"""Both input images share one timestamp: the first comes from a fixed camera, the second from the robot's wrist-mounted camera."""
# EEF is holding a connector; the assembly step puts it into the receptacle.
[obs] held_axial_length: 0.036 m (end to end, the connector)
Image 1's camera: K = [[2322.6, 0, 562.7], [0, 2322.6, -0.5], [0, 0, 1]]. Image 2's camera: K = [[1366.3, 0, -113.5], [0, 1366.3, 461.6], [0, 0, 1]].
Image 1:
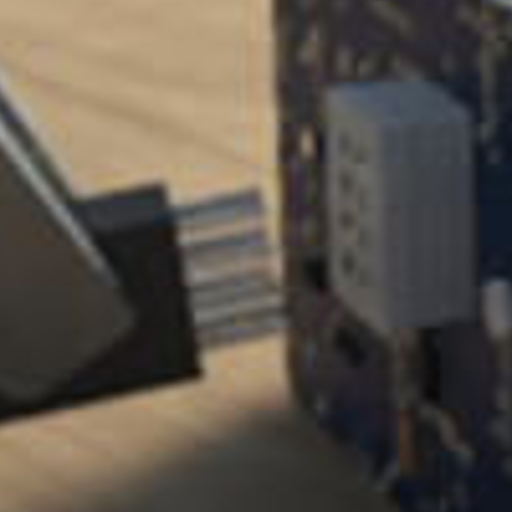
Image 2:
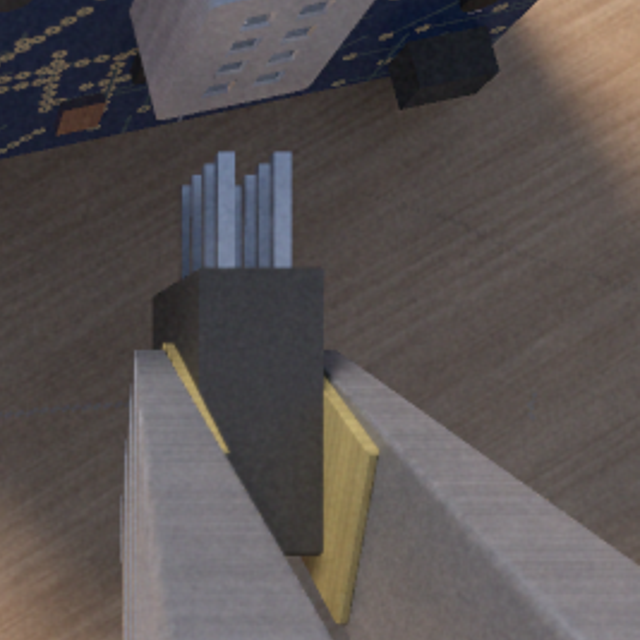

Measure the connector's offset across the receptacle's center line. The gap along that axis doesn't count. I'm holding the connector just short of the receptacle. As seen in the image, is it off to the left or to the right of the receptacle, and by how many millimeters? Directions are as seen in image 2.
To the left, 6 mm
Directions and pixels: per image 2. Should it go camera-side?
Yes.
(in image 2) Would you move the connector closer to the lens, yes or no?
Yes
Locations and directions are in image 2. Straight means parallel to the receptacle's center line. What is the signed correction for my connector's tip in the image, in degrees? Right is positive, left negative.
-14°
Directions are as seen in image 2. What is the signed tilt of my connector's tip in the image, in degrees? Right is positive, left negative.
14°
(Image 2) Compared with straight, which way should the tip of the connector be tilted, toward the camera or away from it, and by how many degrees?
Away from the camera, 3°
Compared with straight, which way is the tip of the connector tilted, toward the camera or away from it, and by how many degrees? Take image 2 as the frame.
Toward the camera, 3°
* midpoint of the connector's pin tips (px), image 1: [273, 259]
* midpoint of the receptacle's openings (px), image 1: [354, 211]
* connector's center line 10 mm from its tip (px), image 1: [190, 278]
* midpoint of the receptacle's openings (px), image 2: [264, 52]
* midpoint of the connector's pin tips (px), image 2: [231, 171]
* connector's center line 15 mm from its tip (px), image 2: [231, 326]
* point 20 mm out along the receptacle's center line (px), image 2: [317, 256]
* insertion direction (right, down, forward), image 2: [-0.21, -0.97, 0.12]
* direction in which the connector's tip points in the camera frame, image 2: [0.00, -1.00, 0.00]
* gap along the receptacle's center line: 9 mm
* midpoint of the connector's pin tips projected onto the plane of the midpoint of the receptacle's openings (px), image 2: [209, 85]
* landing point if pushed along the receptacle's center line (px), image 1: [342, 246]
